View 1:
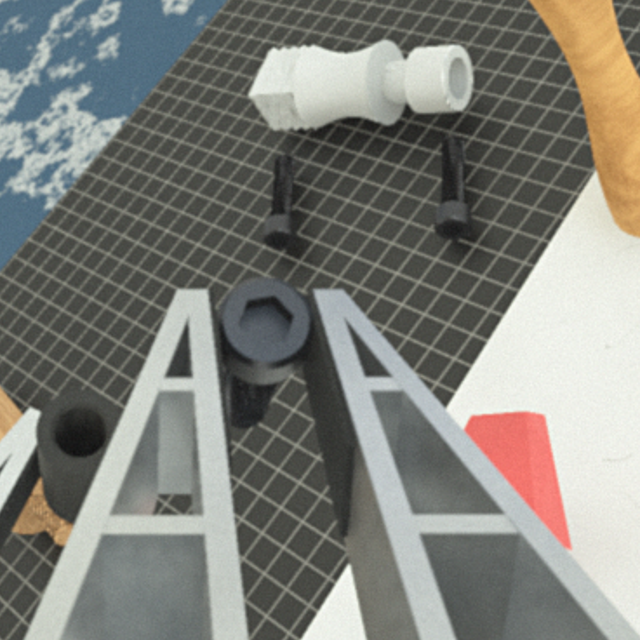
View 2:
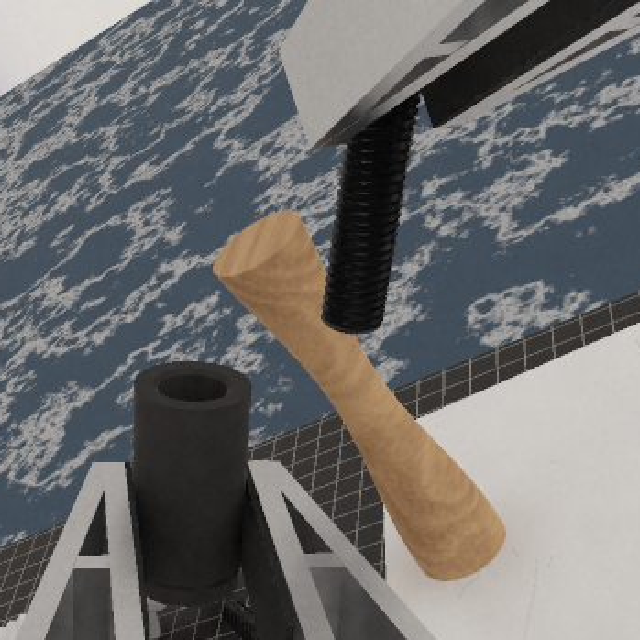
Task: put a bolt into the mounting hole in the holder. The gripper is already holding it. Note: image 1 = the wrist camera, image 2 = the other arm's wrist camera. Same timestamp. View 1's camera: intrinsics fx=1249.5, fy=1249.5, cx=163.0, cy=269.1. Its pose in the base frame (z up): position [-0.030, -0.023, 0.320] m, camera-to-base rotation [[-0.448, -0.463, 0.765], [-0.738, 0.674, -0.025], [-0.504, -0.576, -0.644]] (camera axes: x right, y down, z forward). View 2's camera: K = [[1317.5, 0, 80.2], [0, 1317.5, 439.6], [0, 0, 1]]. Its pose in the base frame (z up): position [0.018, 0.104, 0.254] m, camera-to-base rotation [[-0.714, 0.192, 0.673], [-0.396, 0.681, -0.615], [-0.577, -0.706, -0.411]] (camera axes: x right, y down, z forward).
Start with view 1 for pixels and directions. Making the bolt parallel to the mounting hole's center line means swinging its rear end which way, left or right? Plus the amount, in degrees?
Right, 1°
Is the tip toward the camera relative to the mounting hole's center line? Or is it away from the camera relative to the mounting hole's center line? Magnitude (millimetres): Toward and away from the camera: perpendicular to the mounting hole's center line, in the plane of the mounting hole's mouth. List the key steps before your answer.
View 1: tip at (242, 405), mounting hole at (80, 431)
View 2: tip at (351, 320), mounting hole at (192, 384)
Let g be the gap along the axis, d the offset away from view 1's camera, and s the offset to the right in view 1
s ≈ 24.5 mm
In view 1 it looks 2.7 mm out along the axis: 0.35 g + 0.92 d - 0.17 s = 2.7
In view 2 it looks 8.8 mm out along the axis: 0.91 g + 0.38 d + 0.17 s = 8.8
Solving: g = 2.4 mm, d = 6.6 mm
So: Away, 6.6 mm
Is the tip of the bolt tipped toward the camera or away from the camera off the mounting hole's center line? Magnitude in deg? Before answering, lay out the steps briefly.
If it were straight, the bolt would be seen about 23° from end-on
It's seen about 16° from end-on
Its rear end leans 23 - 16 = 7° toward the camera, so its tip points away from the camera
So: Away, 7°
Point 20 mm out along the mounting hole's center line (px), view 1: (78, 380)
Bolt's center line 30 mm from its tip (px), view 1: (259, 344)
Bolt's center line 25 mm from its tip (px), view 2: (380, 130)
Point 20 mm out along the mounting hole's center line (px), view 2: (199, 220)
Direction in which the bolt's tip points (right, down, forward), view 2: [-0.02, 0.83, 0.55]
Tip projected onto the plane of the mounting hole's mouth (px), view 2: (349, 337)
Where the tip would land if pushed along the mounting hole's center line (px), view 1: (241, 410)
